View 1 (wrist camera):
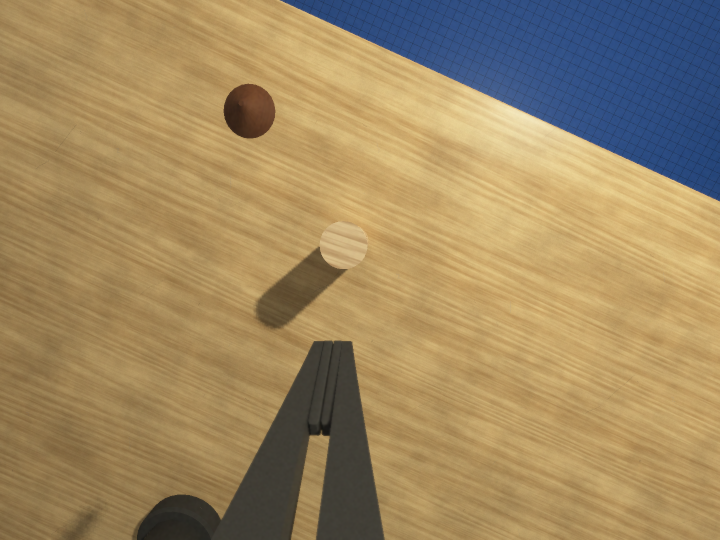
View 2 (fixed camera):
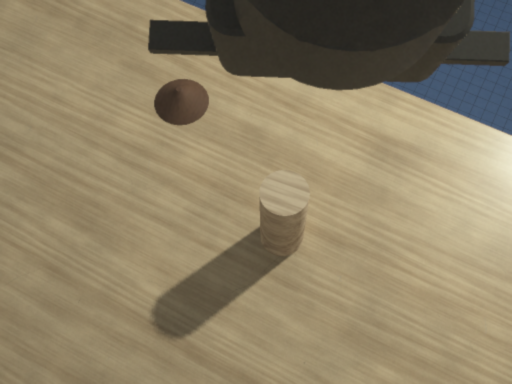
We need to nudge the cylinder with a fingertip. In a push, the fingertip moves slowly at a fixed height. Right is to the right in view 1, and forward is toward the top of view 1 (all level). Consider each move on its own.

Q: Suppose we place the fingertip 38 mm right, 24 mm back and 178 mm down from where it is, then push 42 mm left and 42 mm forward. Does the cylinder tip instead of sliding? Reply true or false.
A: true

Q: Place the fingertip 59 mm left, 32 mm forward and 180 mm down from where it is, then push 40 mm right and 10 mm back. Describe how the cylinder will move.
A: It starts to tip over.

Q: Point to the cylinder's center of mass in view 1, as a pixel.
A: (347, 243)

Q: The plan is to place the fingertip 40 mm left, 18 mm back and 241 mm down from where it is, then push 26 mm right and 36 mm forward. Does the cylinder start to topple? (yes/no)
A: no
